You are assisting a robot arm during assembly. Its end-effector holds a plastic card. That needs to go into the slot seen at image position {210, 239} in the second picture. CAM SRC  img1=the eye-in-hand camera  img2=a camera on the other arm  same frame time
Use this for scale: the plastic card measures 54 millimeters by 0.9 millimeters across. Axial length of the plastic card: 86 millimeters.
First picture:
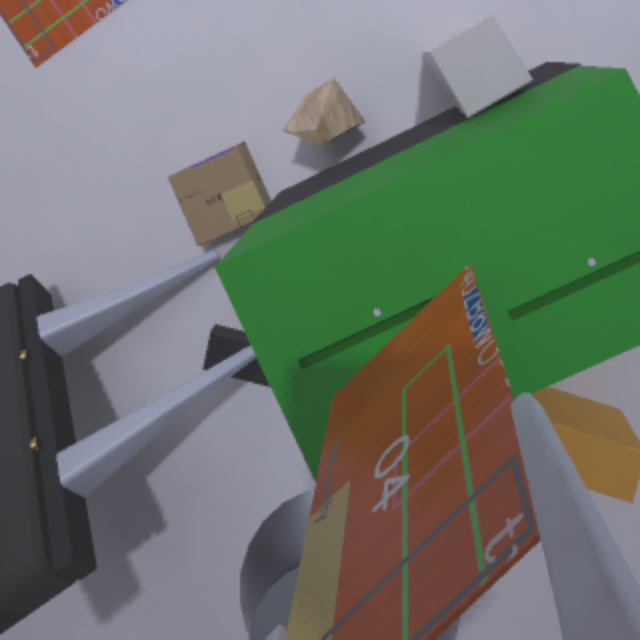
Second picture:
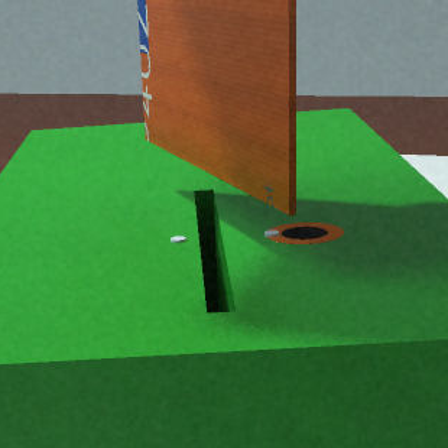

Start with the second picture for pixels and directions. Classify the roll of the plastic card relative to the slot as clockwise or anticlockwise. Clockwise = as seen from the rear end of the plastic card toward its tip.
anticlockwise

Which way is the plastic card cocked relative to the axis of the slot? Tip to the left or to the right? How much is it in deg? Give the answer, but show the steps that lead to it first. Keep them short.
Tip at [207, 171]
20 mm back along its center line: [202, 18]
If it were straight, that would be at [200, 18]
The difference has a component of 1.7 px to the right
At about 7.76 px/mm, that's 1.7 / 7.76 = 0.2 mm
Its rear end leans asin(0.2 / 20) = 1° that way, so its tip points to the left
Answer: left, 1 deg

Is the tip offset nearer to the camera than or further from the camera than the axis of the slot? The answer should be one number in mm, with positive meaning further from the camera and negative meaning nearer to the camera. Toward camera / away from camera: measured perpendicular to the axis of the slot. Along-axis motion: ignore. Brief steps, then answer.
The second picture: tip at [207, 171], slot at [210, 239]
The first picture: tip at [401, 331], slot at [383, 325]
Let g be the gap along the axis, d the offset away from the second picture's camera, and s the offset to the right in the second picture
s ≈ 0.0 mm
In the second picture it looks 9.2 mm out along the axis: 0.96 g + 0.28 d = 9.2
In the first picture it looks 5.1 mm across the axis (right is positive): 0.87 d + 0.49 s = 5.1
Solving: g = 7.9 mm, d = 5.9 mm
Answer: 5.9
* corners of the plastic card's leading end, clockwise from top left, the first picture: [336, 392], [465, 266], [468, 268], [339, 394]
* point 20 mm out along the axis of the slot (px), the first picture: [380, 362]
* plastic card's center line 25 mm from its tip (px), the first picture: [401, 384]
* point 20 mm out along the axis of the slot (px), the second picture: [203, 87]
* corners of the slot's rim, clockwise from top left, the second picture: [193, 190], [213, 189], [235, 311], [206, 313]
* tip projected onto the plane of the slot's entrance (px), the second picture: [210, 227]
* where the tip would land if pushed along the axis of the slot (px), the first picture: [402, 317]
